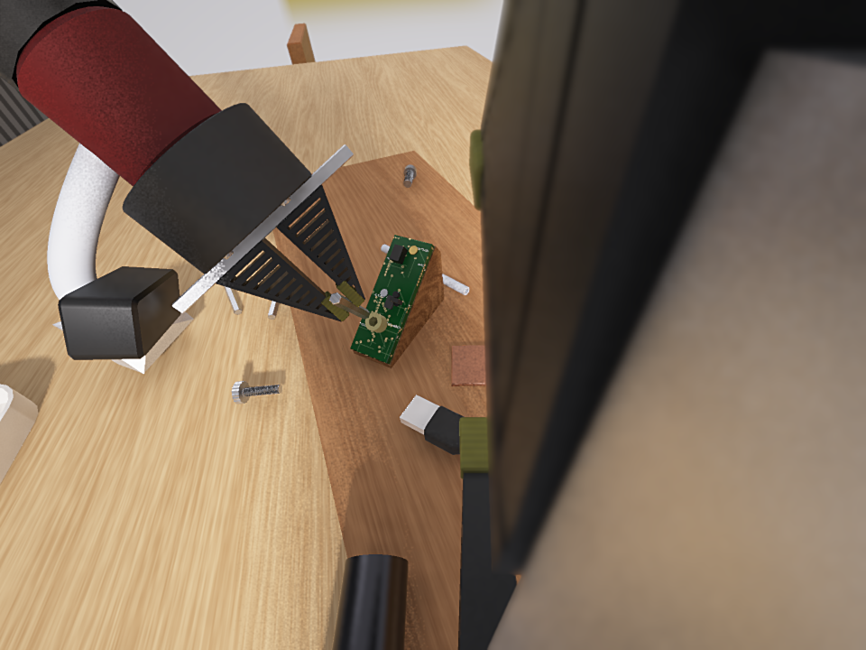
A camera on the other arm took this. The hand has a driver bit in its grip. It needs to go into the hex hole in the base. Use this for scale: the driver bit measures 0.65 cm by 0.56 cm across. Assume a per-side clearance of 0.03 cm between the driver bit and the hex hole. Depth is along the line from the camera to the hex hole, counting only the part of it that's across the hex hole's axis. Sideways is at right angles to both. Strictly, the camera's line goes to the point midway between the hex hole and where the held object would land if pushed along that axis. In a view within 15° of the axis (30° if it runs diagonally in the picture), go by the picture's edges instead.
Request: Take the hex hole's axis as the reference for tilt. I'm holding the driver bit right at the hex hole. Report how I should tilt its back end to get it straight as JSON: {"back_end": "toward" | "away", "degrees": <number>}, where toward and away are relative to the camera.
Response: {"back_end": "away", "degrees": 11.7}
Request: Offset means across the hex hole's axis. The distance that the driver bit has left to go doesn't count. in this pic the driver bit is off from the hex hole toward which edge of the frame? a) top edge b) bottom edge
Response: a
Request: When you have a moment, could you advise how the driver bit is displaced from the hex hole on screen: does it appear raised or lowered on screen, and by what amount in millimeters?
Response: Raised, 2.3 mm
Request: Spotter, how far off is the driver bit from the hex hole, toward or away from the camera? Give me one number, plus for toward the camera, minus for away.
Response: +2.0 mm
